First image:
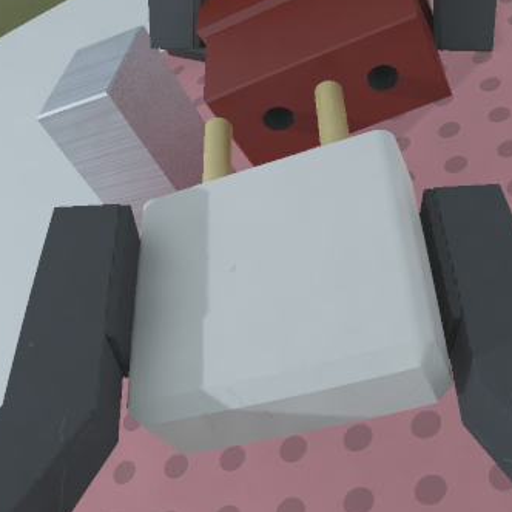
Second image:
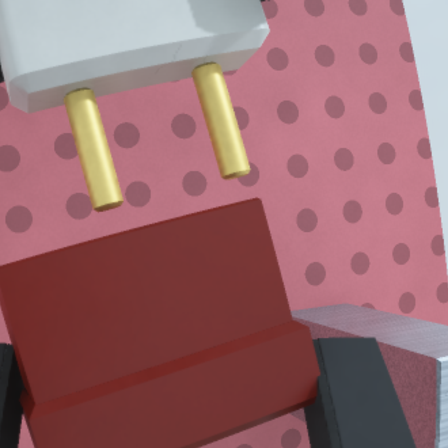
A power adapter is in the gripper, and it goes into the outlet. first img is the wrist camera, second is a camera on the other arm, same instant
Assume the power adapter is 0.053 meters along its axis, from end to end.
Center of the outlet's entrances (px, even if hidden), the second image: (119, 235)
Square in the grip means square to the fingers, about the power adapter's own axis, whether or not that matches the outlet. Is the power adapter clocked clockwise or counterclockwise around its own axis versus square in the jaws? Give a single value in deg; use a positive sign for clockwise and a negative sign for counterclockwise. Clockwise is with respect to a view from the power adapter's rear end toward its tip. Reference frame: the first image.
-20
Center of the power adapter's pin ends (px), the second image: (174, 191)
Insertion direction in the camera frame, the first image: [-0.06, -0.74, 0.67]
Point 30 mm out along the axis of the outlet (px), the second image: (67, 45)
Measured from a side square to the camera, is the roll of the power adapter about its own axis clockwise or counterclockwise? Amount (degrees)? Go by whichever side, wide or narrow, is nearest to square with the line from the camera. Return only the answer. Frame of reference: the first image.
20° counterclockwise
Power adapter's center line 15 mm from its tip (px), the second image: (146, 92)
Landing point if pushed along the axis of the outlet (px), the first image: (271, 92)
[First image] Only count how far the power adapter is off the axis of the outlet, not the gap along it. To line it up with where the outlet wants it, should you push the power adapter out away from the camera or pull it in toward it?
Push out
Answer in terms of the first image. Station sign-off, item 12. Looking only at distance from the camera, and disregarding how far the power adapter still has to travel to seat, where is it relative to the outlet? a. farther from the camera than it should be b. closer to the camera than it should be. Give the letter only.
b
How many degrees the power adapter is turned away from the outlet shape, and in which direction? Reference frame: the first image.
5° clockwise
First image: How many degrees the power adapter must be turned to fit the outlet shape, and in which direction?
5° counterclockwise
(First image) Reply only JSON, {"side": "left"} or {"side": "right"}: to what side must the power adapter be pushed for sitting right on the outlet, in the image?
{"side": "right"}
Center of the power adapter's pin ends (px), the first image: (272, 107)
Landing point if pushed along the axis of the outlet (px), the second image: (181, 217)
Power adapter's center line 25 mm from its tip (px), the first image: (278, 228)
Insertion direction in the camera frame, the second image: [0.26, 0.95, 0.14]
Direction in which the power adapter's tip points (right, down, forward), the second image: [0.26, 0.96, 0.13]
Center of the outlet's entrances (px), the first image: (330, 98)
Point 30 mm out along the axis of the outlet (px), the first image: (349, 240)
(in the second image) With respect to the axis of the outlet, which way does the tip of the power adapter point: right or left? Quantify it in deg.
0°
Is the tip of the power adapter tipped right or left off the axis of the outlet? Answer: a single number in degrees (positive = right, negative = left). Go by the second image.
0
